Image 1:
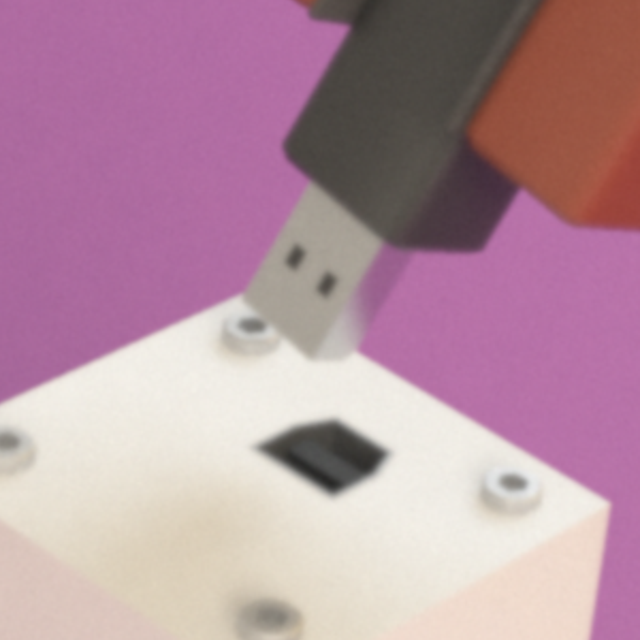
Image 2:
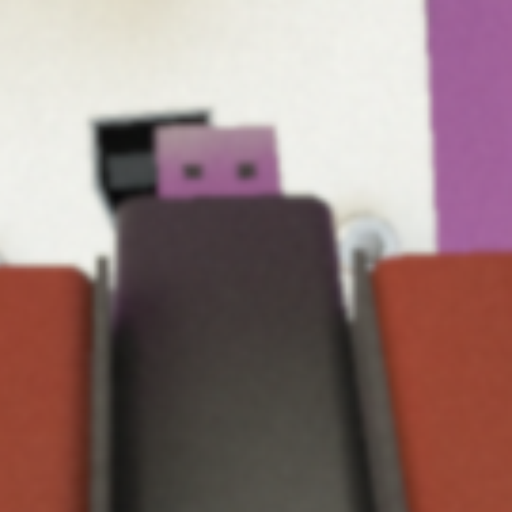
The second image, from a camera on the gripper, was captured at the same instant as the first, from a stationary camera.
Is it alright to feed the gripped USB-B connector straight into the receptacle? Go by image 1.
No. Swing the gripped USB-B connector's back end 24 deg left and 11 deg to the near side, pivoting on its tip. Move the gripped USB-B connector 2.9 mm right. Then push it straight in.
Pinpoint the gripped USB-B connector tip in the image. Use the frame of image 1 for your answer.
(302, 332)
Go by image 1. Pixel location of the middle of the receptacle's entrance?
(328, 454)
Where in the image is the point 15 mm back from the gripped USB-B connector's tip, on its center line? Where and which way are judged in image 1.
(399, 170)
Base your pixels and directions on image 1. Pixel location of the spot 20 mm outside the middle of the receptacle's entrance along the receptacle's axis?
(351, 234)
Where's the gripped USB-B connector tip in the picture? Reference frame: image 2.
(217, 169)
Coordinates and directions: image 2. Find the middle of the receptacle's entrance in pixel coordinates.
(154, 170)
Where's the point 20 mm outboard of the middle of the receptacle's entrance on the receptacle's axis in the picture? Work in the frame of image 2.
(213, 223)
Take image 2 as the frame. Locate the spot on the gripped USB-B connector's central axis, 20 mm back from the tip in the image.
(230, 356)
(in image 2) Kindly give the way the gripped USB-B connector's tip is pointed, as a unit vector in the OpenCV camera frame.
[0.00, -0.45, 0.89]
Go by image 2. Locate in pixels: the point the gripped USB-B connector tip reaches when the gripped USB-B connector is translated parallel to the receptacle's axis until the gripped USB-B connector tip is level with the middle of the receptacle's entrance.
(185, 144)
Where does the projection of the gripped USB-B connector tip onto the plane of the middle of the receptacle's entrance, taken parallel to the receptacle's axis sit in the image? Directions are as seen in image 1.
(291, 448)
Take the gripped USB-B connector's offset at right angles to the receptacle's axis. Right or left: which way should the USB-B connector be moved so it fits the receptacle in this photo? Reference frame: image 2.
left
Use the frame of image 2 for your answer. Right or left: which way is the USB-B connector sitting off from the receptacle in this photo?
right
